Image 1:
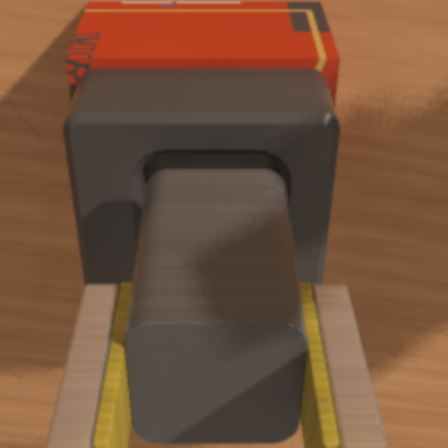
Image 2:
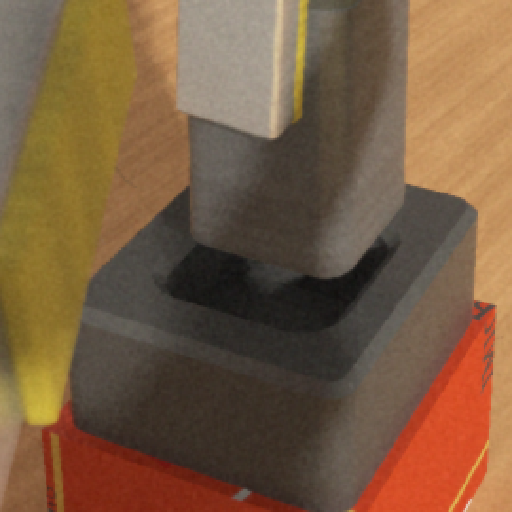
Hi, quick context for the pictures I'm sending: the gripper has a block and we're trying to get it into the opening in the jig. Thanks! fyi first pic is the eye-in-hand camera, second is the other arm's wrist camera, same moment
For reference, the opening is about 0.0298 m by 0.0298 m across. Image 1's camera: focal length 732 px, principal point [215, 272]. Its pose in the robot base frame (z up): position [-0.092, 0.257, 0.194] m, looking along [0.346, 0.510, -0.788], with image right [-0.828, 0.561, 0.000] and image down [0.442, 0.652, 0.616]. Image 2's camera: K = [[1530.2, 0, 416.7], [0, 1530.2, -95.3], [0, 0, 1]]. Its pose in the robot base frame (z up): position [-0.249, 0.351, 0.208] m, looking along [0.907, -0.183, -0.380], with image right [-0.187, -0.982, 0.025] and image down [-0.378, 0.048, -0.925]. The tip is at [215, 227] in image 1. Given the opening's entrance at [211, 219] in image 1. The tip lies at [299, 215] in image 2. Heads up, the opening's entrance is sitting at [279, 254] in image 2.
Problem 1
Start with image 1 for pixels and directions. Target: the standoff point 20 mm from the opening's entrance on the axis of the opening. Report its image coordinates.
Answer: [210, 276]

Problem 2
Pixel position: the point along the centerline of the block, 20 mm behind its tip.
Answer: [215, 289]

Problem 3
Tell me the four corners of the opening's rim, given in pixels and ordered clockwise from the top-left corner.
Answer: [138, 158], [283, 158], [276, 273], [146, 273]

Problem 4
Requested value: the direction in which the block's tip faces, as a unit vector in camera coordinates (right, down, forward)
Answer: [0.00, -0.62, 0.79]

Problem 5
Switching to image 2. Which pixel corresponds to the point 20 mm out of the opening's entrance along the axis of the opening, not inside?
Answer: [277, 147]

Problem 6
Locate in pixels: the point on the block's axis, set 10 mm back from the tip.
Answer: [299, 160]

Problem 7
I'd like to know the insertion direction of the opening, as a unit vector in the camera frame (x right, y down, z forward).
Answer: [-0.03, 0.92, 0.38]

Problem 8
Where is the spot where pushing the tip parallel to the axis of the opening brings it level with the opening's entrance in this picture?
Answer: [299, 264]

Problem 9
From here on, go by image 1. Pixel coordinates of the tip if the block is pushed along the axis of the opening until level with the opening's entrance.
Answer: [215, 202]

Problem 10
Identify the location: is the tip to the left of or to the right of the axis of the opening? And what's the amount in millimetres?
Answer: 1.0 mm right

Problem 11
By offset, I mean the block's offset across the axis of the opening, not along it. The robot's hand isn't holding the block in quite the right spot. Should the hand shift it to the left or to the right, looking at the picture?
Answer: It should shift it to the left.

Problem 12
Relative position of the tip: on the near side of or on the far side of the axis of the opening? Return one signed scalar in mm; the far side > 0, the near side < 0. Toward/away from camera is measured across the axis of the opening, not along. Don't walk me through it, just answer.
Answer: -4.3

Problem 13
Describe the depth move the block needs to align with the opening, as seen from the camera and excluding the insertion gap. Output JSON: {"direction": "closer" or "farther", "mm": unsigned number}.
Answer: {"direction": "farther", "mm": 4.3}

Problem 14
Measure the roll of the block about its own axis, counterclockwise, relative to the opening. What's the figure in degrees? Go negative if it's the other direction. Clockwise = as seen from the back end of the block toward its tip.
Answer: 0

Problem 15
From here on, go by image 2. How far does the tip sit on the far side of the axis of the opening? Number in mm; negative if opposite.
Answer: -2.9

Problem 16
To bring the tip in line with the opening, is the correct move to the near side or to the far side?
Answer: far side
